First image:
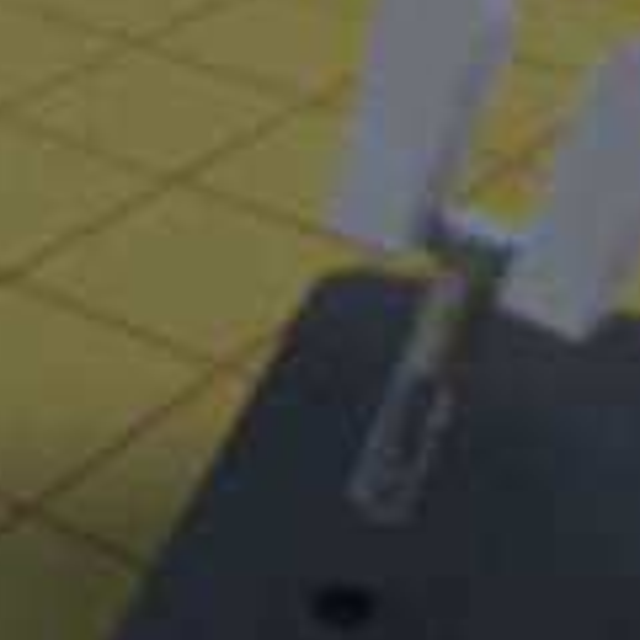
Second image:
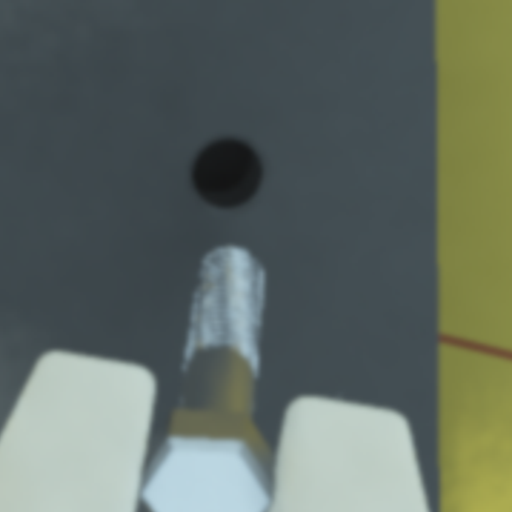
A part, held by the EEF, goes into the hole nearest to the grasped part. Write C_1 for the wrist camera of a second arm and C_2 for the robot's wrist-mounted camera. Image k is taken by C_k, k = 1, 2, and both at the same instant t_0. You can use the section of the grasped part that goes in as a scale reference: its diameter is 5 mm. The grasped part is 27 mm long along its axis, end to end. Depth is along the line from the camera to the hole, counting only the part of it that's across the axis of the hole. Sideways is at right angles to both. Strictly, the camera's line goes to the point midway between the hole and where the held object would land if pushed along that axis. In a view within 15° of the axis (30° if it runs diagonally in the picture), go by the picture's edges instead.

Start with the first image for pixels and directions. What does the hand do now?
Tilt the part's tail end 15° left and 10° toward the camera, pivoting on its tip. Shift the part 2 mm left and 6 mm toward the camera. Then guide it straight in.
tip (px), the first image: (378, 504)
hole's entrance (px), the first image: (345, 600)
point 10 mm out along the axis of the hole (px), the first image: (351, 506)
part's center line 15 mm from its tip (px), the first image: (435, 353)
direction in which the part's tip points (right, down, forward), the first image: [-0.31, 0.88, 0.36]
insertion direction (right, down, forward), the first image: [-0.05, 0.86, 0.52]
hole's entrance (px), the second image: (228, 175)
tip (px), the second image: (231, 273)
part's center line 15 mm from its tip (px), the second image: (218, 385)
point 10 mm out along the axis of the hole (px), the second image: (250, 207)
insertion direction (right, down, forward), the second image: [-0.09, -0.18, 0.98]
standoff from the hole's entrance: 6 mm
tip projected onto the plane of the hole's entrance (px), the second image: (219, 251)
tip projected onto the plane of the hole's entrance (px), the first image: (374, 558)
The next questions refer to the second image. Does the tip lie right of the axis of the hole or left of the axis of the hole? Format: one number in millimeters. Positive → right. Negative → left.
-4
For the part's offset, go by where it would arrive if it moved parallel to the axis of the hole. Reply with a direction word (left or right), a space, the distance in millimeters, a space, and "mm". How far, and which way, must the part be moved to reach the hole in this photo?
right 4 mm
